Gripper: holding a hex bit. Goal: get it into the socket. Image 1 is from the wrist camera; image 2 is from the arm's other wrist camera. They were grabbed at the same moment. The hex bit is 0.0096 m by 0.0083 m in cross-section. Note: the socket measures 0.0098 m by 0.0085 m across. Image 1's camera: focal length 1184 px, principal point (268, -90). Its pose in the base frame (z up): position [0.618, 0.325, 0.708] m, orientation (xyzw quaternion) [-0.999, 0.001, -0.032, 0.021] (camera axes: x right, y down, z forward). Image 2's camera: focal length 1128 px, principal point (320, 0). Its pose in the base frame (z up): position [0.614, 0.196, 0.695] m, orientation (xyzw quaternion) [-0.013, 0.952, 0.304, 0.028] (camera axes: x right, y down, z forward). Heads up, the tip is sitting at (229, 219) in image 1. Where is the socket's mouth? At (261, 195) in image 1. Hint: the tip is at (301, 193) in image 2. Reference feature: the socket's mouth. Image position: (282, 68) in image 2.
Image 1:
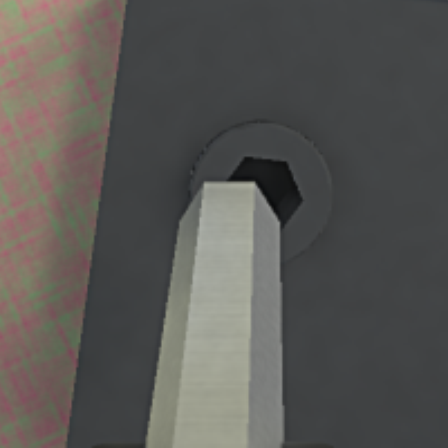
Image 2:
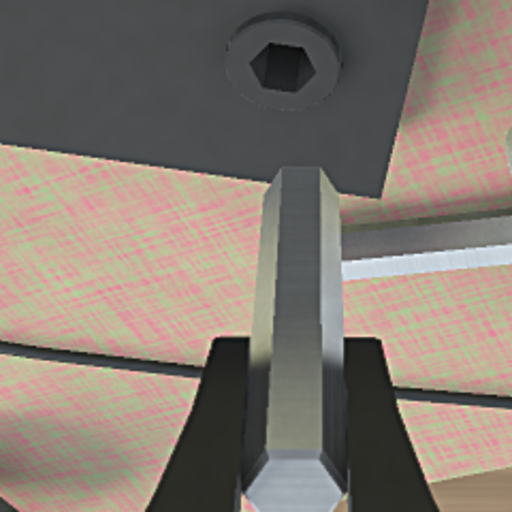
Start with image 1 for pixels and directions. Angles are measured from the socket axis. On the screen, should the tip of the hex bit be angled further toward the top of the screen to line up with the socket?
No
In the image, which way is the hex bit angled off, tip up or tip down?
Tip up
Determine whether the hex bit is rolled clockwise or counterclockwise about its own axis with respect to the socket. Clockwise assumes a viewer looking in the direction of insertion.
counterclockwise
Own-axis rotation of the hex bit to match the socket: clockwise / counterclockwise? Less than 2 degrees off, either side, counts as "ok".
clockwise
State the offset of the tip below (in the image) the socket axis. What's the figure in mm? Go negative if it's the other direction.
-2.2
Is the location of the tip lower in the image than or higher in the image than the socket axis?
higher
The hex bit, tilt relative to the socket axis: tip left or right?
right
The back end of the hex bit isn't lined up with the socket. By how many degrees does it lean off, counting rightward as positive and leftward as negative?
-3°
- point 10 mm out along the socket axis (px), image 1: (266, 214)
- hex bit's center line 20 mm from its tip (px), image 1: (221, 339)
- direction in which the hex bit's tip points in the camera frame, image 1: [0.00, -0.23, 0.97]
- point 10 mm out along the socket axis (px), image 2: (276, 114)
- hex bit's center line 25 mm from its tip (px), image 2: (298, 310)
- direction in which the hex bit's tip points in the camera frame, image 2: [0.00, -0.34, 0.94]
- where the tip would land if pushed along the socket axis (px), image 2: (313, 81)
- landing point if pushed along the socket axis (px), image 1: (223, 176)
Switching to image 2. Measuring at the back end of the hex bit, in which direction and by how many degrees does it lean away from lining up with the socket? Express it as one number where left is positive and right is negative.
-2°
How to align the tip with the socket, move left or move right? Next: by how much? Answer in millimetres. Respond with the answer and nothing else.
4.5 mm left
